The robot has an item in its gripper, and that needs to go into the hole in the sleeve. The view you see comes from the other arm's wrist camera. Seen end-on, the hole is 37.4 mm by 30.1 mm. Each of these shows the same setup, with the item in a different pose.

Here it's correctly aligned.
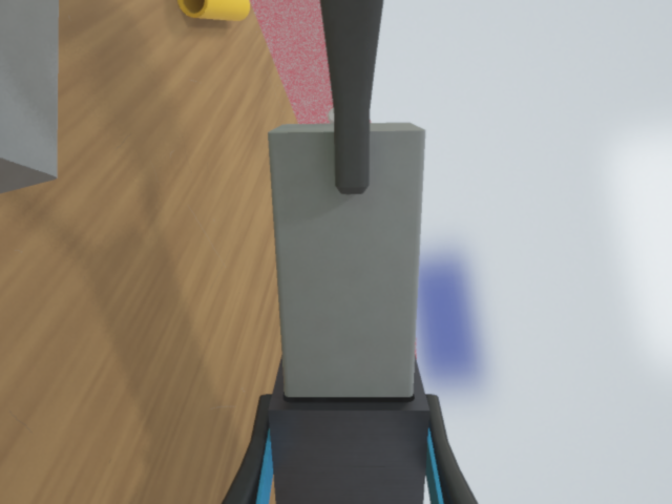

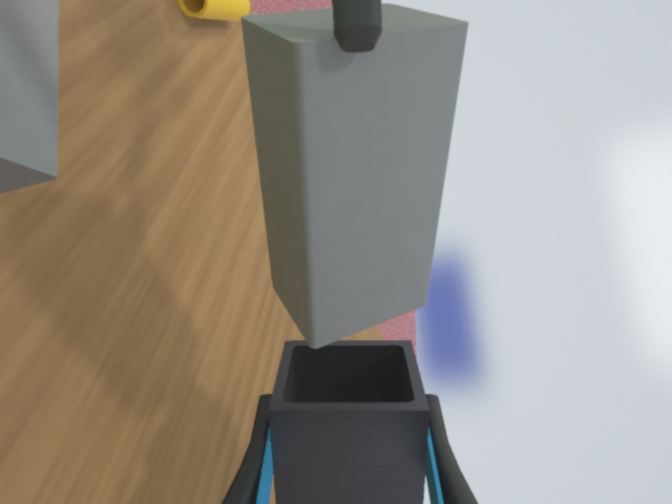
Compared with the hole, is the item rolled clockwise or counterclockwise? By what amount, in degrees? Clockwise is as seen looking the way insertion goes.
29 degrees counterclockwise
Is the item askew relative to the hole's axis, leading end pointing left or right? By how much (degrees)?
1 degree left
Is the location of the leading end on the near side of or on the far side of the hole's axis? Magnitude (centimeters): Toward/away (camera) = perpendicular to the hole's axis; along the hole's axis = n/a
0.0 cm
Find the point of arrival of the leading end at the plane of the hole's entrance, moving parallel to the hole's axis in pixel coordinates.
[348, 371]

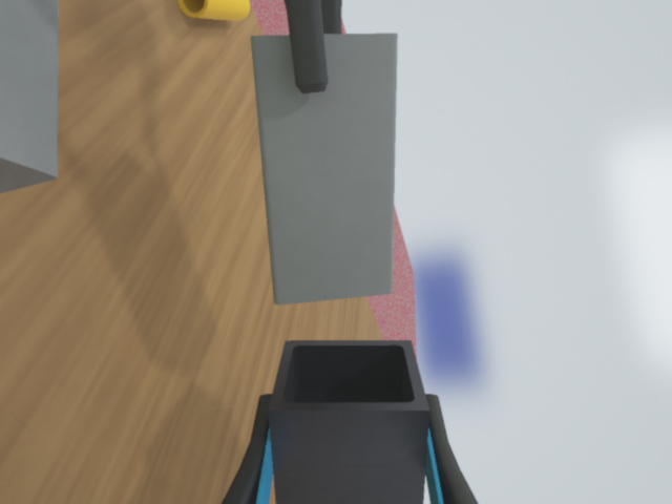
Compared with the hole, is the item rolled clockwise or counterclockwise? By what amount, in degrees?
10 degrees counterclockwise
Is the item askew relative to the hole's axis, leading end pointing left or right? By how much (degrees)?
1 degree right
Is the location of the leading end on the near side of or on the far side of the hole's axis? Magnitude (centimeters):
1.7 cm to the far side
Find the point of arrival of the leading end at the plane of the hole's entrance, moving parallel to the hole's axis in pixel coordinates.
[329, 342]

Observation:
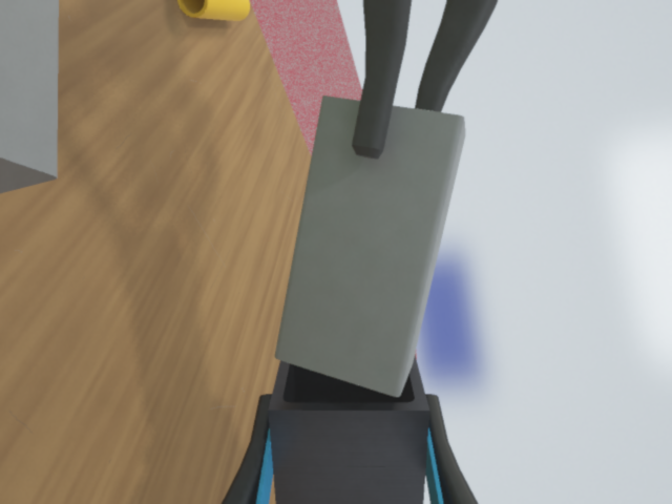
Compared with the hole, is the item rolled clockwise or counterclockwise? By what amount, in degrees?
17 degrees clockwise
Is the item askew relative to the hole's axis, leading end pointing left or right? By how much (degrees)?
12 degrees left
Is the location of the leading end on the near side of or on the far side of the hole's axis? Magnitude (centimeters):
0.3 cm to the near side
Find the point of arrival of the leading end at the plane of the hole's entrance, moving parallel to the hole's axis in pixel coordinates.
[347, 377]

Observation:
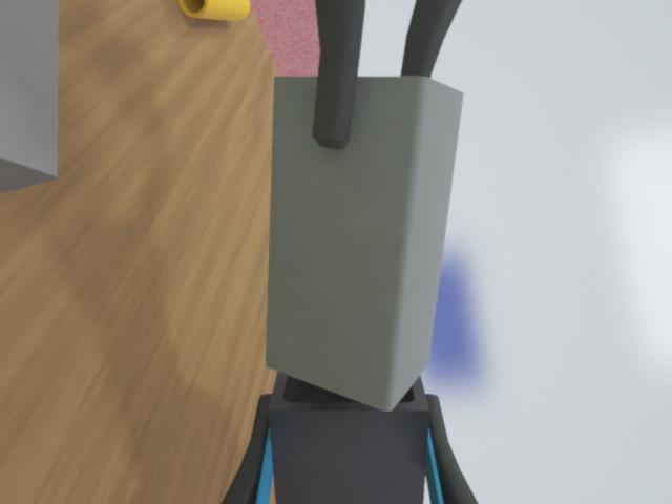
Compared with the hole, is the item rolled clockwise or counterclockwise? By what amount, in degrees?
29 degrees clockwise
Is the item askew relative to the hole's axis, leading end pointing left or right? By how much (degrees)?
5 degrees left
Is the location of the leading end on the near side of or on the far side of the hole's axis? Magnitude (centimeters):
1.4 cm to the near side
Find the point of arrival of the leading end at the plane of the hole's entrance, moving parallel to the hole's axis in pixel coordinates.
[349, 399]
